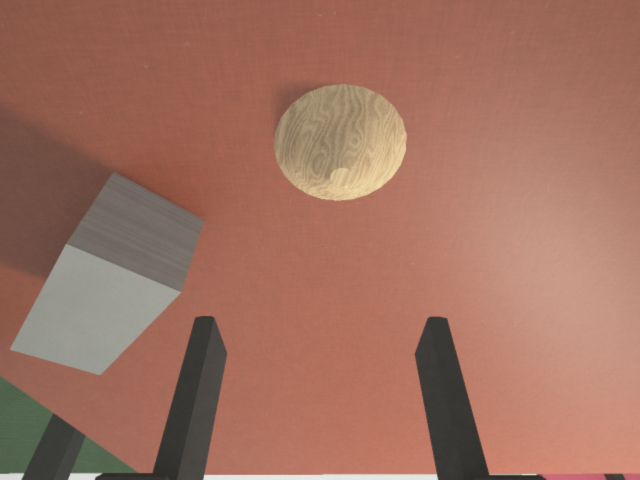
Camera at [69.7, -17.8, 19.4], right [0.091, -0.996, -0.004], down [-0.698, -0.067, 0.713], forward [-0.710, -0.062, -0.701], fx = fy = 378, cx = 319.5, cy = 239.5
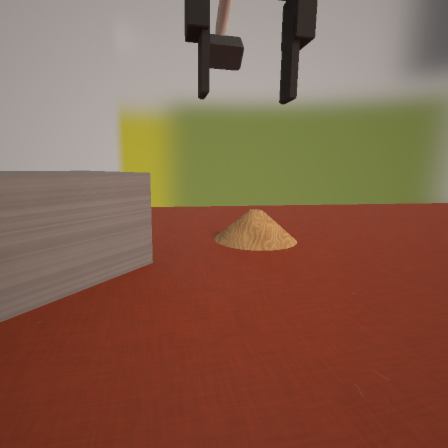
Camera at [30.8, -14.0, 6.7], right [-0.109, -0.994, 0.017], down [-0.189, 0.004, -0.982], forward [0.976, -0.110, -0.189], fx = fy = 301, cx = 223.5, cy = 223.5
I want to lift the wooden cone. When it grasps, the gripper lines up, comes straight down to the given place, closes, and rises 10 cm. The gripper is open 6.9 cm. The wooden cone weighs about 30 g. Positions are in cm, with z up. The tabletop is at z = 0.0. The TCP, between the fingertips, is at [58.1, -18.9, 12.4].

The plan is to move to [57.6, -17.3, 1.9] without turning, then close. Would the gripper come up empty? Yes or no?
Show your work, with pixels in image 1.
Open fingertips: [230, 167] and [355, 167]
Their height above the table: 1.9 cm
Way in: a finger hits the wooden cone at [359, 173].
Answer: Yes

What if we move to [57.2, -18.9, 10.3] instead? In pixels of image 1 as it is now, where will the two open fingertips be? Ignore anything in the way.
[234, 297] and [404, 298]

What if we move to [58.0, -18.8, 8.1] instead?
[240, 244] and [401, 244]

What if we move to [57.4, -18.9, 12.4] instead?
[224, 342] and [414, 343]

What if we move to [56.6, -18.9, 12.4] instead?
[225, 353] and [408, 353]

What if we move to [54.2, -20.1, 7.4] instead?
[271, 288] and [404, 288]

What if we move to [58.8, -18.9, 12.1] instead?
[222, 312] and [424, 313]
